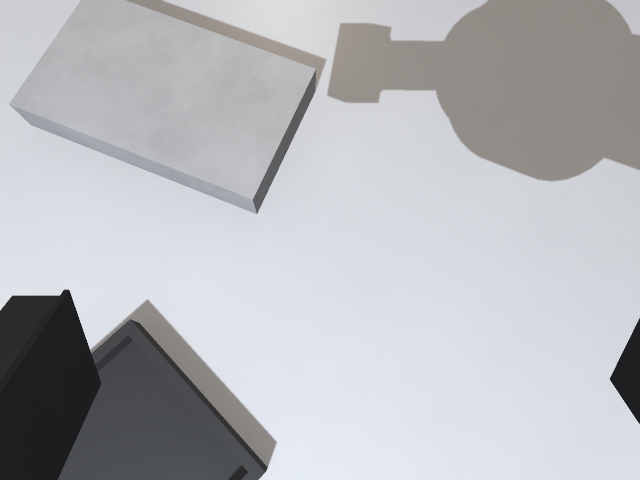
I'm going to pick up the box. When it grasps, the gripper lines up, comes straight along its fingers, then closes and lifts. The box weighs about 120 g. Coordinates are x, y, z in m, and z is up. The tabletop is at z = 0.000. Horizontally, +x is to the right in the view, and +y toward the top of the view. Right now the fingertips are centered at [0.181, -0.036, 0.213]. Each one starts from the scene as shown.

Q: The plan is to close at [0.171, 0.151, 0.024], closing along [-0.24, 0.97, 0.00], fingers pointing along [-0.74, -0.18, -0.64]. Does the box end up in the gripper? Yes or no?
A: No

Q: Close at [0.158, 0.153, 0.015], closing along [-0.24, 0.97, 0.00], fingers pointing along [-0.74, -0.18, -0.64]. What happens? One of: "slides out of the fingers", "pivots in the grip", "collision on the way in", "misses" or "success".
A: slides out of the fingers

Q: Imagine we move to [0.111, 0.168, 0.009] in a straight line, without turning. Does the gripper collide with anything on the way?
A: Yes
